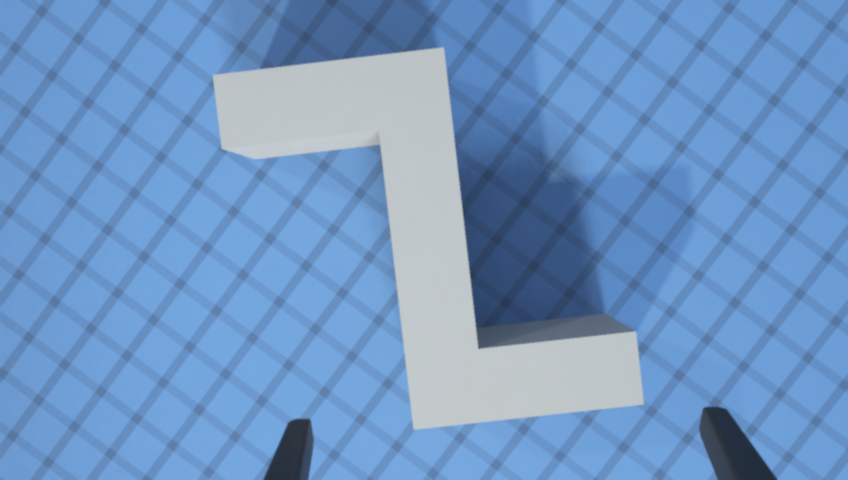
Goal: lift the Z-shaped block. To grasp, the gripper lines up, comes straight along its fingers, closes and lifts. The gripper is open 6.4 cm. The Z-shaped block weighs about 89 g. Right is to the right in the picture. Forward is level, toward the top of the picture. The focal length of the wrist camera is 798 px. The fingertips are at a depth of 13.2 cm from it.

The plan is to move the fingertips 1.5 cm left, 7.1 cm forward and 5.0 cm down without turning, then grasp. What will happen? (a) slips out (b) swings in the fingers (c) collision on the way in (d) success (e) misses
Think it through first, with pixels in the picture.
Open fingertips: (278, 58) and (561, 47)
Their height above the table: 4.2 cm
Way in: clear.
Between the pads: nothing. They close 0.7 cm short of it.
Answer: e
